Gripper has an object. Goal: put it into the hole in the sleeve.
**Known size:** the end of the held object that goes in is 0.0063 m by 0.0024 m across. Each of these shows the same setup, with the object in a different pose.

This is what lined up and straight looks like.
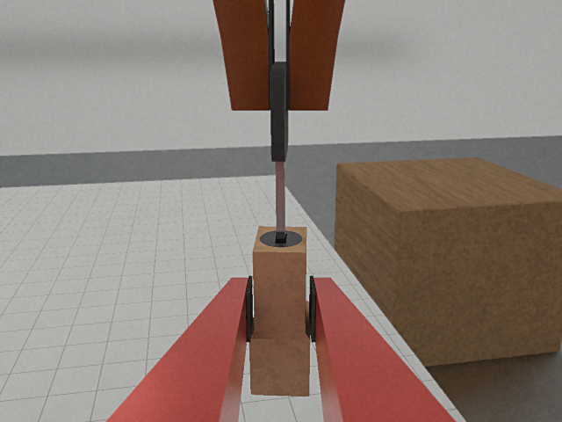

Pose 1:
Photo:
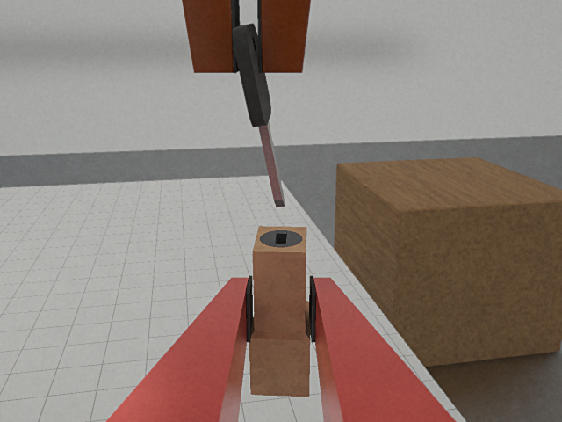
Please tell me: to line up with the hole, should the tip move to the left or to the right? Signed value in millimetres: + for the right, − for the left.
0.0

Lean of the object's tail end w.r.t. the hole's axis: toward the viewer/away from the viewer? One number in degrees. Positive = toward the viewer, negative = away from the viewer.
0.7

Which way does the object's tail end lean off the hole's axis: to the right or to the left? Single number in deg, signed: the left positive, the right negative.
10.6

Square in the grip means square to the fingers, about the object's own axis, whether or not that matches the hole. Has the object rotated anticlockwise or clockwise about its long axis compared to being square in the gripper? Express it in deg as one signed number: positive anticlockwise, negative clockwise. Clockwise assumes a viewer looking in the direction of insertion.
0.1

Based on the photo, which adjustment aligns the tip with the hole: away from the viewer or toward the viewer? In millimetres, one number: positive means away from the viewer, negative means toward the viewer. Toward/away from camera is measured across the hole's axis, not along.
1.8

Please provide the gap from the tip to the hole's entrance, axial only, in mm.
10.6 mm

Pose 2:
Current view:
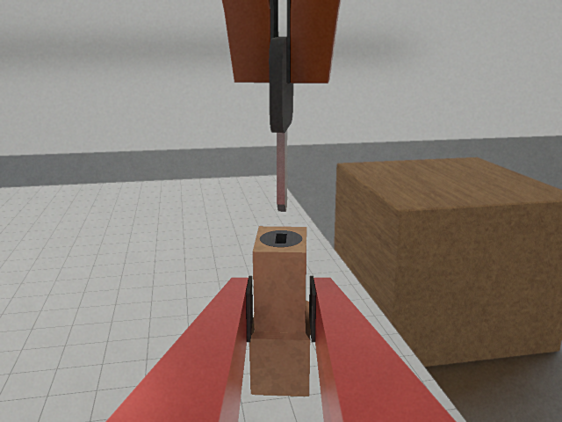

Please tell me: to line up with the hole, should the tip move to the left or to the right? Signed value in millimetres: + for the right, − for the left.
-0.4

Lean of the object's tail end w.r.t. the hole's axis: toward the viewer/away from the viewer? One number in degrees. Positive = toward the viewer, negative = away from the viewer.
-0.8

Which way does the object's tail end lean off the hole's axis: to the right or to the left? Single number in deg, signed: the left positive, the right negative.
-0.3

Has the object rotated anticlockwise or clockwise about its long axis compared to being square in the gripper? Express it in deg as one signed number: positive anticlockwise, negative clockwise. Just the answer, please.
0.0

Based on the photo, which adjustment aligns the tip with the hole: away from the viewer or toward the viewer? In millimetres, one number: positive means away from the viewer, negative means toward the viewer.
-5.0

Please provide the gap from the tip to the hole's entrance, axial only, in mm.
6.7 mm

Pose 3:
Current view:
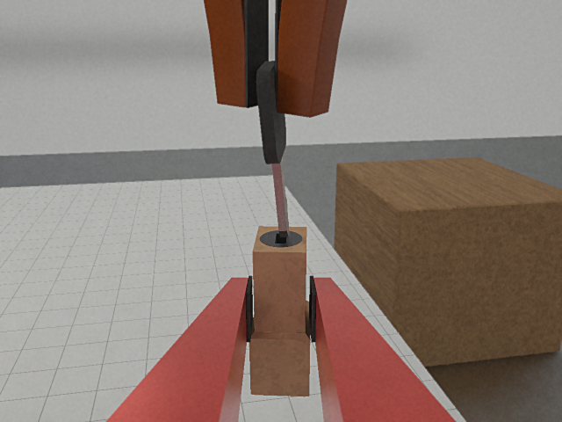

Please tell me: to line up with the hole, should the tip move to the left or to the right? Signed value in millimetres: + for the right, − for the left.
-1.1

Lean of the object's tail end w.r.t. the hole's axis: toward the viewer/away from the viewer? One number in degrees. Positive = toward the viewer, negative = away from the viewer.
2.8

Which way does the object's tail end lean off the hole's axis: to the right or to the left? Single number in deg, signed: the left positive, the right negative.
4.8

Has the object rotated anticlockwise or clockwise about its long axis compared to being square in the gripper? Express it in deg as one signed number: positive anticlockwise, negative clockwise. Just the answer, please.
28.5

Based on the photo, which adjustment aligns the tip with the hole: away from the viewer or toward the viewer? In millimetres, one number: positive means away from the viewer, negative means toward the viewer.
-0.6

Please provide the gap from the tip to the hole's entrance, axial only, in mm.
0.6 mm

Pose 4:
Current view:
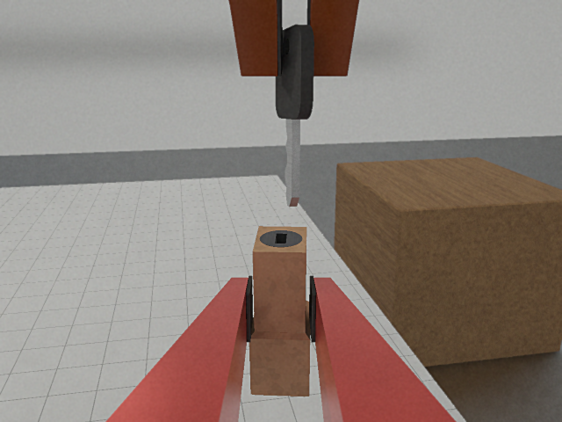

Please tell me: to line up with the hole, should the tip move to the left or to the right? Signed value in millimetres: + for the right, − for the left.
-3.2

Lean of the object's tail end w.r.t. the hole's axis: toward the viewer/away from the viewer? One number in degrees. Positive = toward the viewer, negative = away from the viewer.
-9.3

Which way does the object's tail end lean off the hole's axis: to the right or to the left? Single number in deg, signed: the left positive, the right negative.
-0.4

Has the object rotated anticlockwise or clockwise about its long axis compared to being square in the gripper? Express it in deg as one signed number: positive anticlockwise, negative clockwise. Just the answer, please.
19.5

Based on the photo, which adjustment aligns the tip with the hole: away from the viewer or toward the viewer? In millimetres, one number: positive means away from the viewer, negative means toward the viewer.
-1.2

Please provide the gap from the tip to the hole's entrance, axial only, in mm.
9.5 mm

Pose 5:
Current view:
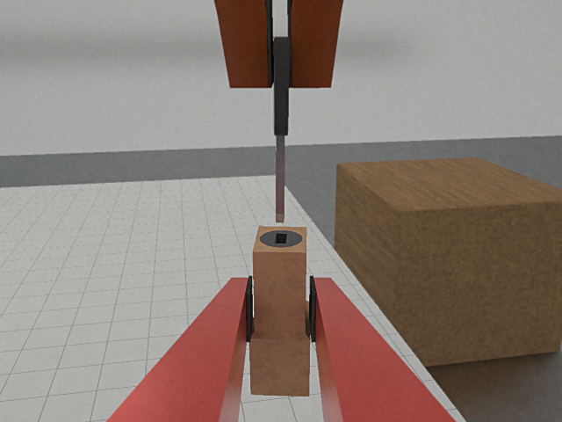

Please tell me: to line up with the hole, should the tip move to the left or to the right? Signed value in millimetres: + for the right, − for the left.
0.3

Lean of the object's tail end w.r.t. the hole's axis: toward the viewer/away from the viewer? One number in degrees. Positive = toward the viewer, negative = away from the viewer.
-6.1

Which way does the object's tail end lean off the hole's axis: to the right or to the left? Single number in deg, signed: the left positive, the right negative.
-0.7

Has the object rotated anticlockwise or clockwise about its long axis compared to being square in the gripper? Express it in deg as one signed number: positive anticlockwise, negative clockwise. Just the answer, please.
4.9

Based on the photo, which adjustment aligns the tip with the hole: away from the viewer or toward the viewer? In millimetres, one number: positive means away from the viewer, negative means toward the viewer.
4.5

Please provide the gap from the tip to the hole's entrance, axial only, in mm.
6.9 mm

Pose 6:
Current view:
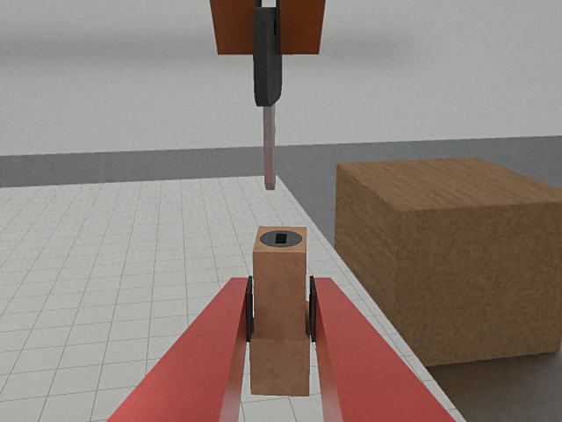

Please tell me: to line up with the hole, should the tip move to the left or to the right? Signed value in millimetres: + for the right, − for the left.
2.8

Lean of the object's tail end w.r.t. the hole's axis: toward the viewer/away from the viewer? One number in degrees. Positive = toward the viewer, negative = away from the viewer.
0.0

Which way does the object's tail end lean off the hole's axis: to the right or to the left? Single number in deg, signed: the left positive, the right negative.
0.0

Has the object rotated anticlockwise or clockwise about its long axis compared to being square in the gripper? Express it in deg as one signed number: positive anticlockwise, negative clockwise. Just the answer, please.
-5.7

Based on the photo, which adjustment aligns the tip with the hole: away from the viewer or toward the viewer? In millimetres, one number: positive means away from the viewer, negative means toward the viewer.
-2.6

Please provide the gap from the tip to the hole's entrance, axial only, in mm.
14.1 mm

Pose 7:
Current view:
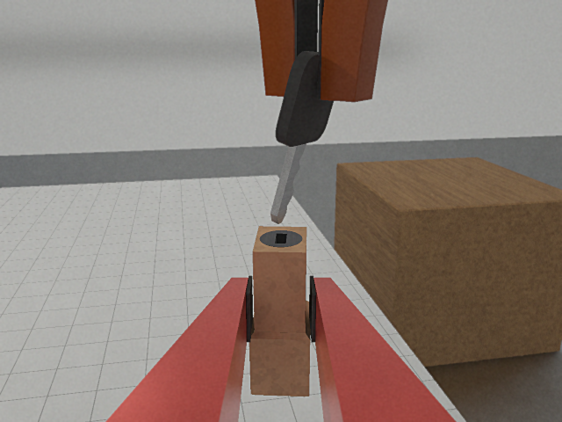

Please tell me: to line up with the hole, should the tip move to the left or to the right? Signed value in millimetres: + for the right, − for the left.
1.2

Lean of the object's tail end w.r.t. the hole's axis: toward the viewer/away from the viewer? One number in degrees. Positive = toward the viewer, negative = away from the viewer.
2.0

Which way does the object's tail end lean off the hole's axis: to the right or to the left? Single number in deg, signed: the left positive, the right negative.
-14.7

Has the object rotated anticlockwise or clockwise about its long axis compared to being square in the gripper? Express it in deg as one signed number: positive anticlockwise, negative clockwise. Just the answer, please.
9.1

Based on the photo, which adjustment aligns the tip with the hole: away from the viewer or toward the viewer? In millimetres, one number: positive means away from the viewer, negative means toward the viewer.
-1.7

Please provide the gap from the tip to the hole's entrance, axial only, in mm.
4.5 mm
